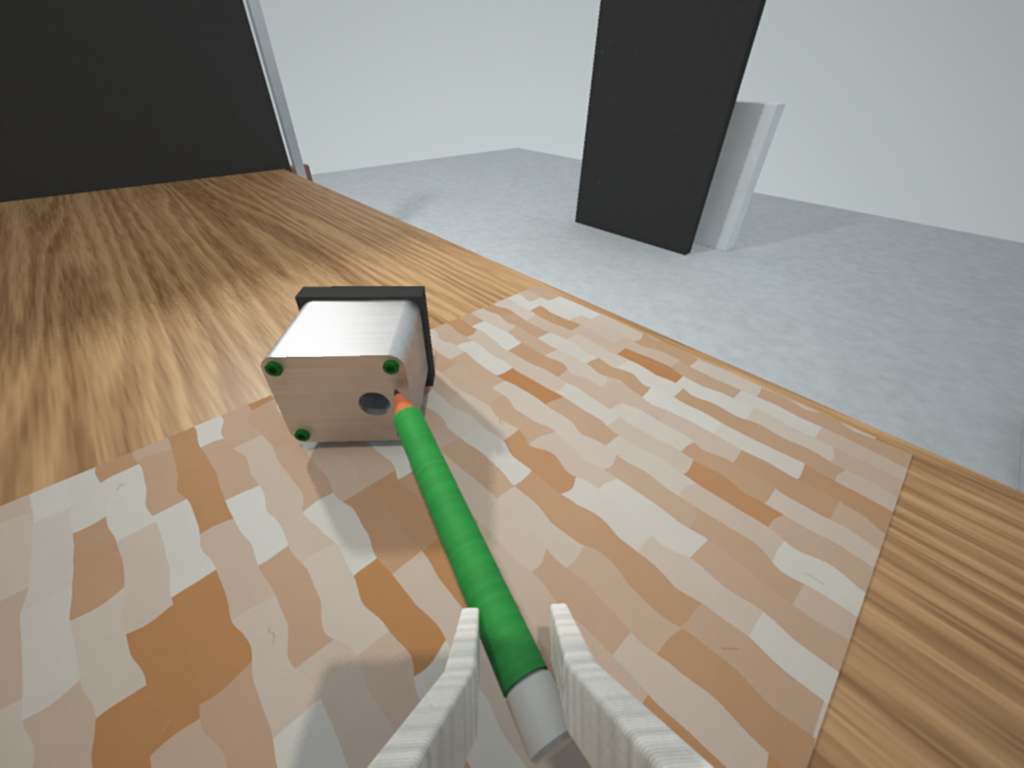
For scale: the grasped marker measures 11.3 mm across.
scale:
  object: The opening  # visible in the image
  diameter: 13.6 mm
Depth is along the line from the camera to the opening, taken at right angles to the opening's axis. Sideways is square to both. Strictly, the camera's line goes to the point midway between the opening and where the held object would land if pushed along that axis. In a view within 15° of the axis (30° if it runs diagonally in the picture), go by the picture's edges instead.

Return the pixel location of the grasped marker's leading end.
(395, 390)
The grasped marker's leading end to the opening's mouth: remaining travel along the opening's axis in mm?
1 mm
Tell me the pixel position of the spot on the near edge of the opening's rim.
(377, 393)
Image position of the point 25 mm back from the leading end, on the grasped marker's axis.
(412, 428)
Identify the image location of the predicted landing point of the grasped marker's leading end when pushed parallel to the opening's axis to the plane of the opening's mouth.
(396, 388)
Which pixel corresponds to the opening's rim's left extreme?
(358, 400)
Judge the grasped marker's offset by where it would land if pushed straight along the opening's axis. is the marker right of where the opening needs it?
yes
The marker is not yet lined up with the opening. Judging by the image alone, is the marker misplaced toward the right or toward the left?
Toward the right
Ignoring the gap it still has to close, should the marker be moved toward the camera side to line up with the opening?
No
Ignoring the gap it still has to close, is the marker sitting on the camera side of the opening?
Yes
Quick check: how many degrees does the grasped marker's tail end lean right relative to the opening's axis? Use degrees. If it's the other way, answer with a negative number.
22
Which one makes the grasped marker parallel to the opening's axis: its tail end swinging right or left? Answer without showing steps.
Left
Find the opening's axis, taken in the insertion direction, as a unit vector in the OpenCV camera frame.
[-0.05, -0.62, 0.78]
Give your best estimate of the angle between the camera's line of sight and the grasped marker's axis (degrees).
39
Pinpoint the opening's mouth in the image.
(374, 404)
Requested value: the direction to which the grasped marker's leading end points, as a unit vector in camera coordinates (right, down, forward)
[-0.46, -0.56, 0.69]
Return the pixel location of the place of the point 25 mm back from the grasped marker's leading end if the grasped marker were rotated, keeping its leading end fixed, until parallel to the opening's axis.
(383, 433)
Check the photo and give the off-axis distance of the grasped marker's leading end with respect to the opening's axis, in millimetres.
14
